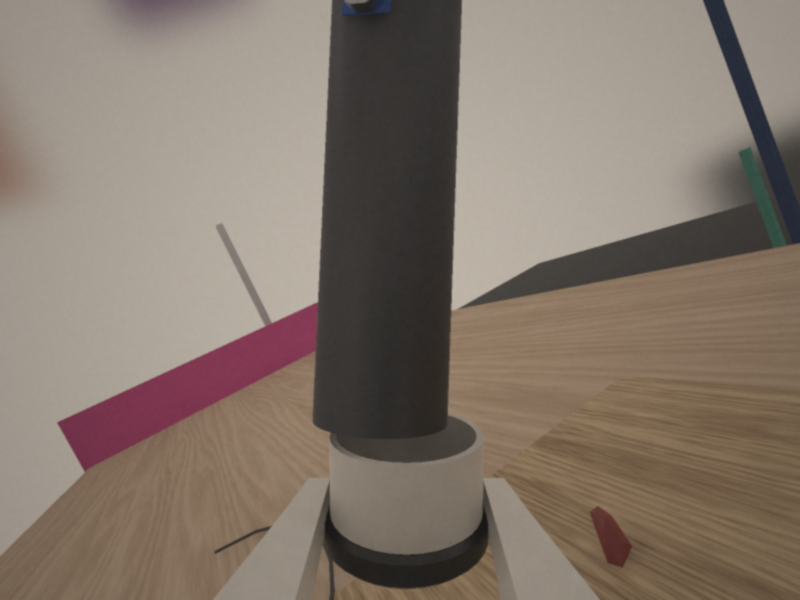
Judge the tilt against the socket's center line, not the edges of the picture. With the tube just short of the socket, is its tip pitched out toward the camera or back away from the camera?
Out toward the camera

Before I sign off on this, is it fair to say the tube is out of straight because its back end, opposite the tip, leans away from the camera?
Yes

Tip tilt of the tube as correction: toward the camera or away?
As correction, the tip should be tilted 6° away from the camera.

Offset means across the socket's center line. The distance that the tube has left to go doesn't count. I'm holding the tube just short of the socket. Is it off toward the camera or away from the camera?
It's off away from the camera.

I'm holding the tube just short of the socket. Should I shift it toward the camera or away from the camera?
I should shift it toward the camera.

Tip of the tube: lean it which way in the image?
Right

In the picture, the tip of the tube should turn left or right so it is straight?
right

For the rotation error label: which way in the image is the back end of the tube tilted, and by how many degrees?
Right, 2°

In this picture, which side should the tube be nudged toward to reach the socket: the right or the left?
It should be nudged toward the right.
